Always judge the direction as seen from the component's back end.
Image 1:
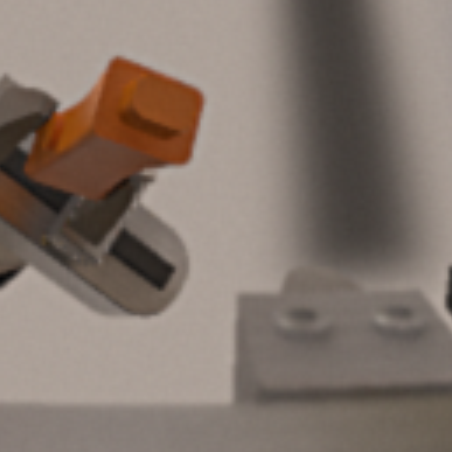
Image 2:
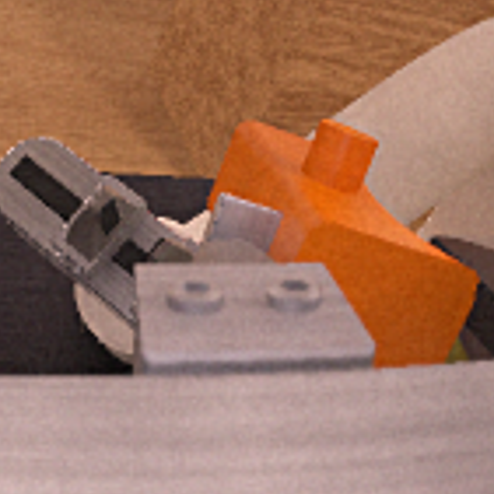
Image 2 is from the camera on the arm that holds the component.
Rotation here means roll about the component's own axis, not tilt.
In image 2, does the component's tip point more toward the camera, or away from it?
away

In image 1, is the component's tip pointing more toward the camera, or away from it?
toward

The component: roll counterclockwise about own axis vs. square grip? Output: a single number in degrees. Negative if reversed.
-19
